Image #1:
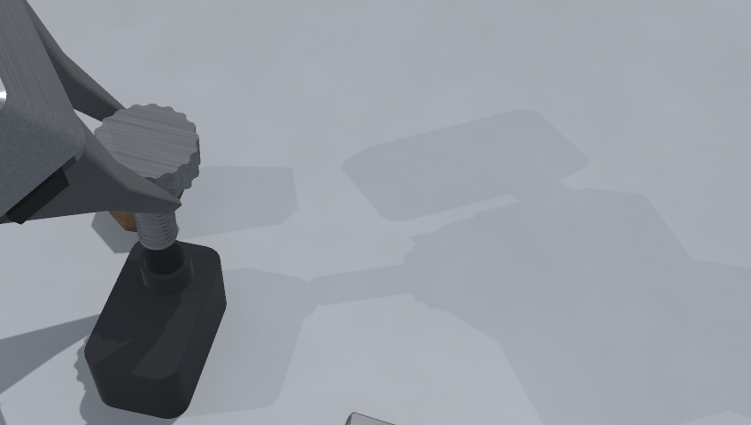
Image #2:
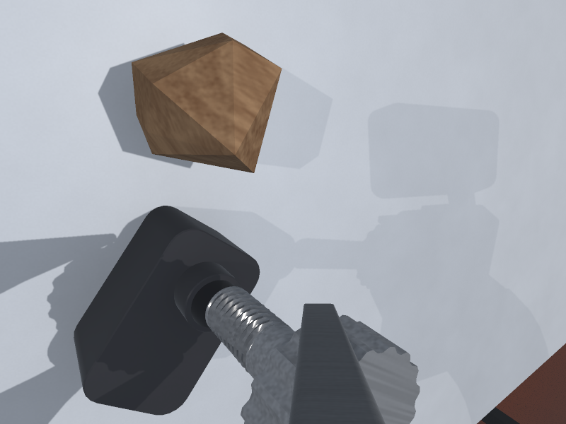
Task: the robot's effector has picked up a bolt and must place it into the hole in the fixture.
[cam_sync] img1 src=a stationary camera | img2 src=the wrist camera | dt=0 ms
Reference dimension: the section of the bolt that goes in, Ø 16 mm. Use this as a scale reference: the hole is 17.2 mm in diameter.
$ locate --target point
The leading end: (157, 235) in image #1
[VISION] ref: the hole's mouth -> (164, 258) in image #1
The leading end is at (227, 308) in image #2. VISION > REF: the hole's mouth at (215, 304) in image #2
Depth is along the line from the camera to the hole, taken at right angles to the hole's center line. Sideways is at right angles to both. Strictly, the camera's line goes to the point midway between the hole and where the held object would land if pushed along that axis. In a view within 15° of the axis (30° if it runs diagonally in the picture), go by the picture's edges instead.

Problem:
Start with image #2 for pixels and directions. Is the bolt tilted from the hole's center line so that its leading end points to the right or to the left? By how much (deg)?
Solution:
Left, 2°

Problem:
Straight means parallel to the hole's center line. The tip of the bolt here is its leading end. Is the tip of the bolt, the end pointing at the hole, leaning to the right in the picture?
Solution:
No

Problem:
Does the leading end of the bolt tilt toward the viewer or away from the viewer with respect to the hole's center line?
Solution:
Toward

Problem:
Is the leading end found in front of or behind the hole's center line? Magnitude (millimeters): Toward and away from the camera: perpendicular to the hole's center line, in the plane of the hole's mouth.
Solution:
In front, 3.3 mm

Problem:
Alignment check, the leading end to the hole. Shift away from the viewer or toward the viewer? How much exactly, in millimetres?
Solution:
Away, 3.3 mm
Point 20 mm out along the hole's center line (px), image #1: (158, 228)
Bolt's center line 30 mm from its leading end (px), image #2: (282, 361)
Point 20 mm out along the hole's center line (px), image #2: (241, 333)
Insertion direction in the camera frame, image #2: [-0.52, -0.25, 0.82]
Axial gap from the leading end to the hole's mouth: 10.9 mm
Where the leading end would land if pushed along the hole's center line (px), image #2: (214, 294)
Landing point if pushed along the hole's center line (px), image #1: (161, 251)

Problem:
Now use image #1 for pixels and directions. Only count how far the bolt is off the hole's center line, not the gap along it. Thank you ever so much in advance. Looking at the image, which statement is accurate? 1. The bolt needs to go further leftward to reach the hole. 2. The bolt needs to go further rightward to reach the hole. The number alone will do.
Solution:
2

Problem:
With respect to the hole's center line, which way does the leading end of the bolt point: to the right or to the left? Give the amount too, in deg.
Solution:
Left, 3°
